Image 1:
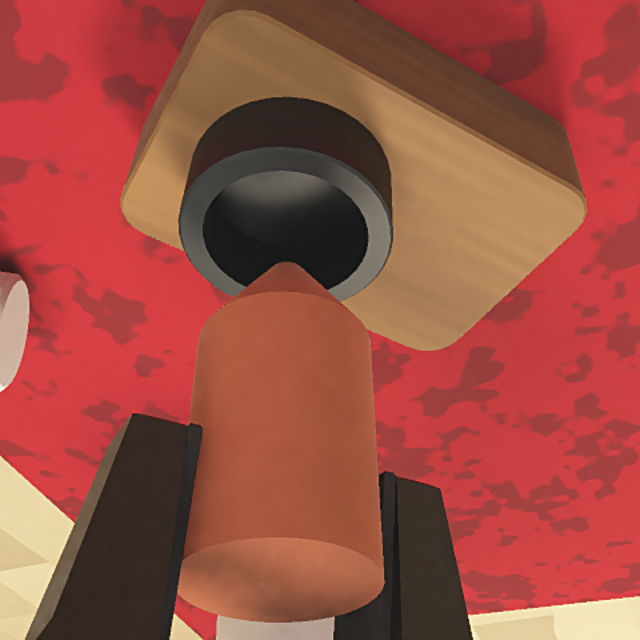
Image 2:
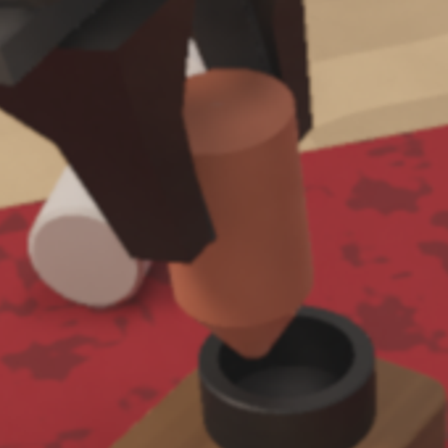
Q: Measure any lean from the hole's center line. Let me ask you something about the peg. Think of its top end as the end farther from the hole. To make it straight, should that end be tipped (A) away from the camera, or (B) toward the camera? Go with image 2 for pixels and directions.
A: A
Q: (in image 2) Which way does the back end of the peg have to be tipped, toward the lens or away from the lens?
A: Away from the lens
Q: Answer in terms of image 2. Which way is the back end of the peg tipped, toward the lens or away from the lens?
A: Toward the lens
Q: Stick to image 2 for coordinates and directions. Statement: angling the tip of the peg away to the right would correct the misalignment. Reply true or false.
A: false
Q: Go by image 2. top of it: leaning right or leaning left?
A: left
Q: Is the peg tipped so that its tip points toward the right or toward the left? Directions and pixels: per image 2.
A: Its tip points toward the right.
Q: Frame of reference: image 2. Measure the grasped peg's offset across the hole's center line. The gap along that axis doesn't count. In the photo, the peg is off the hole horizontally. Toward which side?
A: The left side
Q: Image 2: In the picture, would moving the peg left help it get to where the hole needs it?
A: No
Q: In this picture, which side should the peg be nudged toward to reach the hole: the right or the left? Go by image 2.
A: It should be nudged toward the right.
